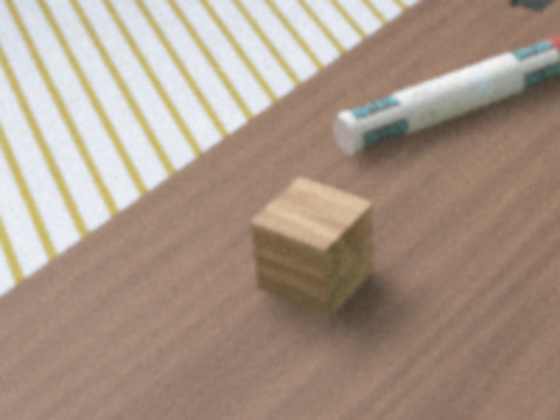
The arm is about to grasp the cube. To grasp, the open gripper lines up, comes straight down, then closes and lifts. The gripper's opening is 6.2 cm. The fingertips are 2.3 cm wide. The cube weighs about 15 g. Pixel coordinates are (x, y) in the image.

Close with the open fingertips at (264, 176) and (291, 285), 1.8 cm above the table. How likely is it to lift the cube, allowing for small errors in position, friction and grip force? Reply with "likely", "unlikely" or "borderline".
borderline
